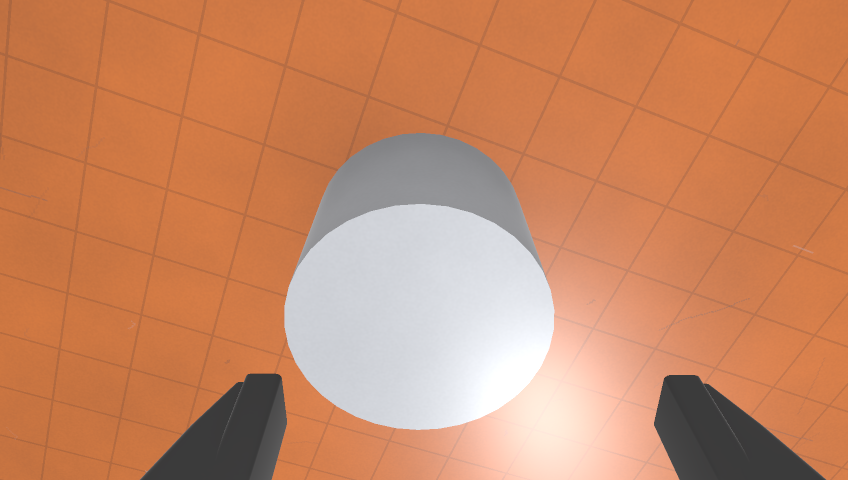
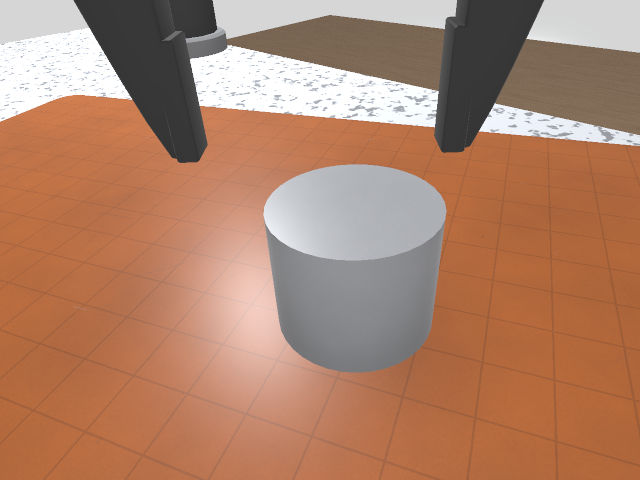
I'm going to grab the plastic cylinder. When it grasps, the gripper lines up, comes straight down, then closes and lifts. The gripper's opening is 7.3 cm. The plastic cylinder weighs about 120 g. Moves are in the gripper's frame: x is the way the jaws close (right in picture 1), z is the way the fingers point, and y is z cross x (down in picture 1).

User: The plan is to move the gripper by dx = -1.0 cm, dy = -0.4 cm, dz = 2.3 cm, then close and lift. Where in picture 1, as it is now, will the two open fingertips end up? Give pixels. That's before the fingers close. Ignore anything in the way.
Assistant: (257, 317) and (581, 319)

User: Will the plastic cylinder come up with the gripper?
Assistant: Yes
